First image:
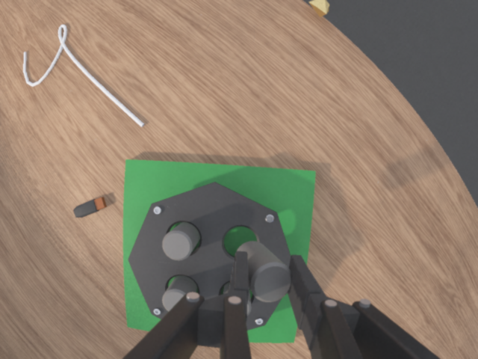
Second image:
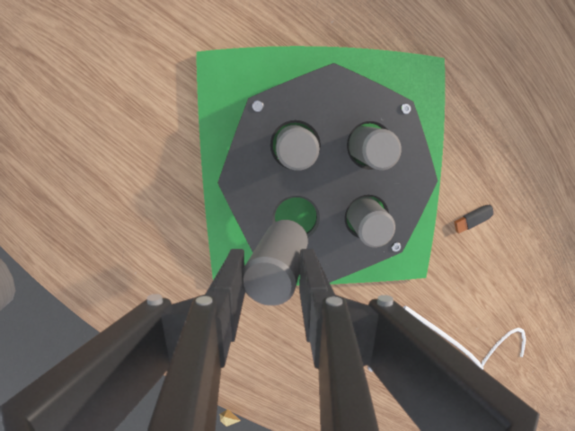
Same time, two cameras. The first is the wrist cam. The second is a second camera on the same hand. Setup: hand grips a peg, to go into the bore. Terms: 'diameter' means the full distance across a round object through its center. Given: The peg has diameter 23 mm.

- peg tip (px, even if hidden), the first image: [251, 256]
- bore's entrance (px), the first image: [240, 243]
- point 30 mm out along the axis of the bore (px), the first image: [240, 253]
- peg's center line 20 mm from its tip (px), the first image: [258, 266]
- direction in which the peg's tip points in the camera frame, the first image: [-0.16, -0.03, 0.99]
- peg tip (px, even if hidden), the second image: [286, 239]
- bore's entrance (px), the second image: [296, 218]
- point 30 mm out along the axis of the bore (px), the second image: [299, 236]
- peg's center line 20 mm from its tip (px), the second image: [279, 254]
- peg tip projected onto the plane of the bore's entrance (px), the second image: [285, 218]
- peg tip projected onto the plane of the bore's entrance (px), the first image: [249, 244]

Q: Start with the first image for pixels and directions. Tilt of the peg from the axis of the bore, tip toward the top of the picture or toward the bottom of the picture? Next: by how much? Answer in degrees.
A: up, 1 degree

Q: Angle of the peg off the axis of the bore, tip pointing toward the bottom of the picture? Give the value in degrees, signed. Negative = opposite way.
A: -1

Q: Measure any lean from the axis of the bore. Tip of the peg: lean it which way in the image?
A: Right

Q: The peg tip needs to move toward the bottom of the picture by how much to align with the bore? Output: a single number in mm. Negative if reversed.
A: -0.7

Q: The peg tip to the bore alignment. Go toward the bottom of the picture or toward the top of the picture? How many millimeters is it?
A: up, 0.7 mm

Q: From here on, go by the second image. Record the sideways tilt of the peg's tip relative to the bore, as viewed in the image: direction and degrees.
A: Right, 11°
